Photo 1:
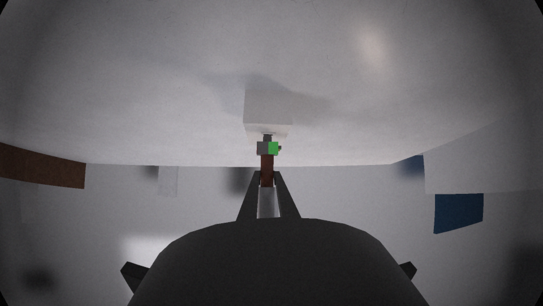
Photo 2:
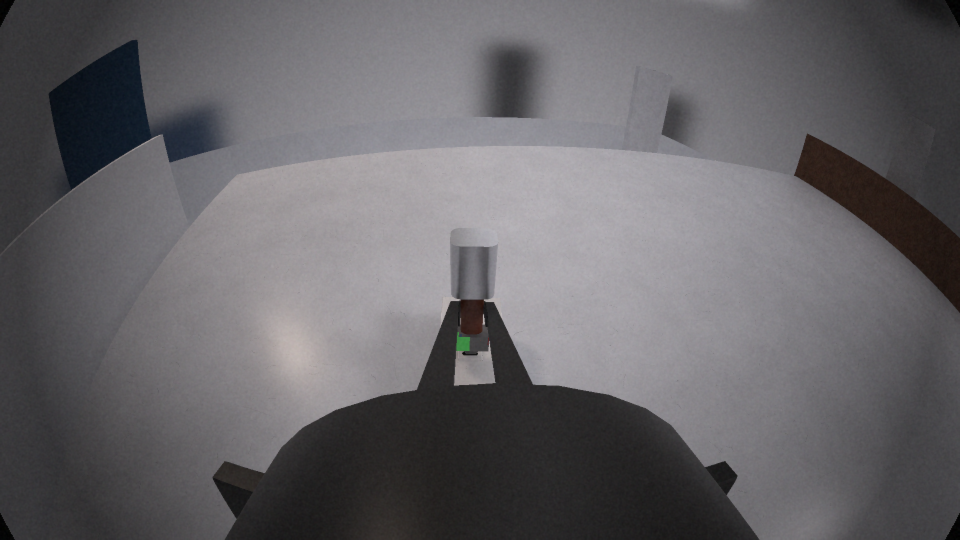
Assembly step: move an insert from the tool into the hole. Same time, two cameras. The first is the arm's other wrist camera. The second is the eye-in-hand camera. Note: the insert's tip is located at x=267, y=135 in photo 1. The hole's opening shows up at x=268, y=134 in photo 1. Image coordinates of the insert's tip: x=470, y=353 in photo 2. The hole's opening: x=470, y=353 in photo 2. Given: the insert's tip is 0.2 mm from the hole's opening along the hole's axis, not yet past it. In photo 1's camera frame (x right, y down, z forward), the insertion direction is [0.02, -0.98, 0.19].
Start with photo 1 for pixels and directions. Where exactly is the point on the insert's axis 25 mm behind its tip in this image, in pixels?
x=267, y=163
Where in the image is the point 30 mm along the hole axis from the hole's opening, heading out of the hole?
x=267, y=168
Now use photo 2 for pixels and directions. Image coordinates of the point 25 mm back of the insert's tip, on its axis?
x=471, y=320
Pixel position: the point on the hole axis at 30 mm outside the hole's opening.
x=471, y=314
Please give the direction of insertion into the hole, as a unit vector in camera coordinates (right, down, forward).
[-0.05, 0.81, 0.59]
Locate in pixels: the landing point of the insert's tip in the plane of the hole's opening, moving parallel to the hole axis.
x=470, y=353
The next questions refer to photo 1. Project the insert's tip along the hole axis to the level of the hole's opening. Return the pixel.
x=267, y=134
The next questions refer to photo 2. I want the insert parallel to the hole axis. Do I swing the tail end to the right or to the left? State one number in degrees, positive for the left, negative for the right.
-1
